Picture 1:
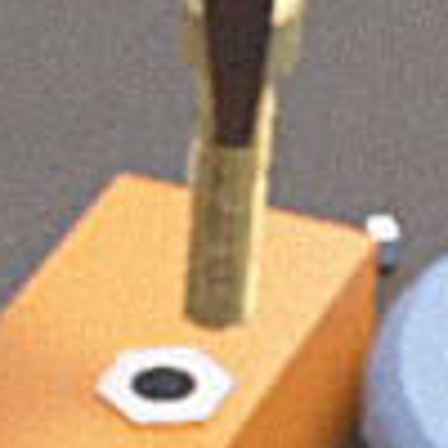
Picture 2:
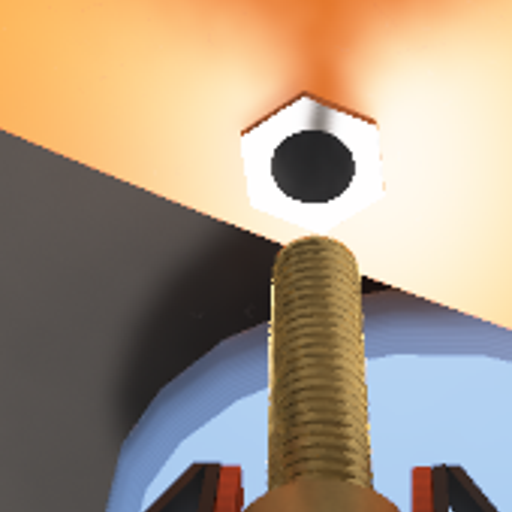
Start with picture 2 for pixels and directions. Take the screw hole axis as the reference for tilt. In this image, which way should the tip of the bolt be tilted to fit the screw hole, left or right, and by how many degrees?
Right, 3 degrees

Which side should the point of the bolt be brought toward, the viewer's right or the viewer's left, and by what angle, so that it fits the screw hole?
The viewer's right, 3°

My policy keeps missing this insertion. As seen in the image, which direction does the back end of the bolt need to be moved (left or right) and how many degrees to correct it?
Left, 3 degrees

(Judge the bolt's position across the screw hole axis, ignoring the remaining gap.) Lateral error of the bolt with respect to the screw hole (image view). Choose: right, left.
Right

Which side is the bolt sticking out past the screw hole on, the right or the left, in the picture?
right

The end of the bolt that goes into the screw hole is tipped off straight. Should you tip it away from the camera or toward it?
away

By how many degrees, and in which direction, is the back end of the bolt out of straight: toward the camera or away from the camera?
3°, away from the camera

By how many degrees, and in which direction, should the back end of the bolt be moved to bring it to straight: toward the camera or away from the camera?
3°, toward the camera

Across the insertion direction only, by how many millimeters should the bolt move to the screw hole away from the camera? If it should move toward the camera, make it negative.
-8.1 mm
